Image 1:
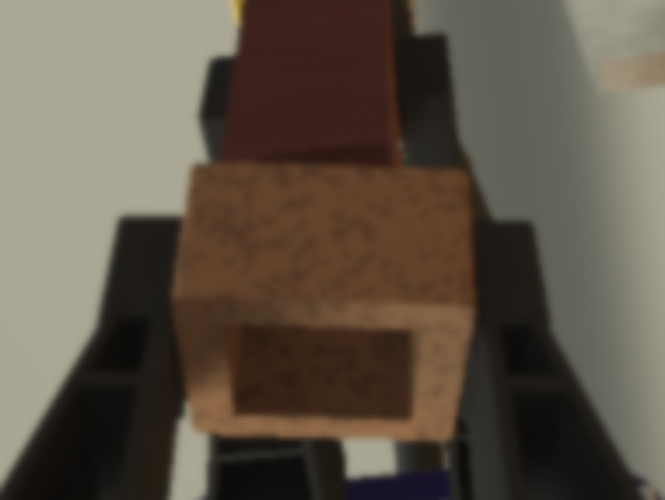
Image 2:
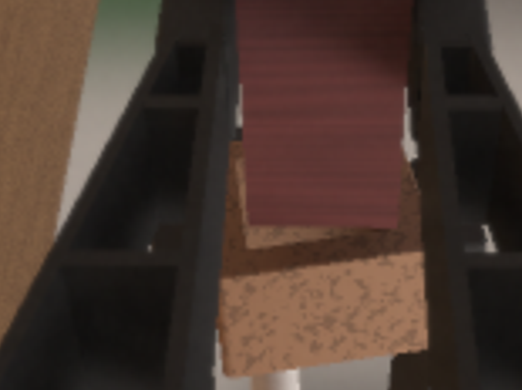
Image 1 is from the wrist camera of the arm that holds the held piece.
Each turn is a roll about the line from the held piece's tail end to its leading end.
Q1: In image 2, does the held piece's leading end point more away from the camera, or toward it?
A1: toward
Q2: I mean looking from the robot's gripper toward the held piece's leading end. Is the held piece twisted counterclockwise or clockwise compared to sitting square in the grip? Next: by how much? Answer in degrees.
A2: 0 deg
